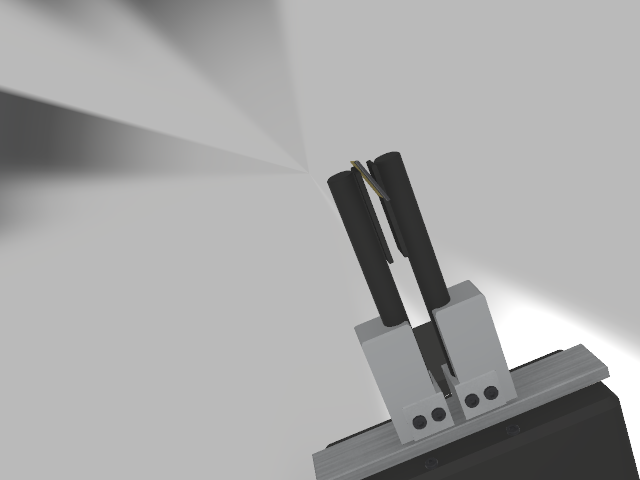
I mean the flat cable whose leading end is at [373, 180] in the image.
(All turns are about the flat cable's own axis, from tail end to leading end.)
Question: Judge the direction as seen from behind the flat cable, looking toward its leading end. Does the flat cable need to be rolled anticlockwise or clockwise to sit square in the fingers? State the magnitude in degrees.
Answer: 18 degrees anticlockwise

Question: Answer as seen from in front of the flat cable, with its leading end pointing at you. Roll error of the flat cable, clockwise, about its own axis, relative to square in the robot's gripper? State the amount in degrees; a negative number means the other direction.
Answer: -18
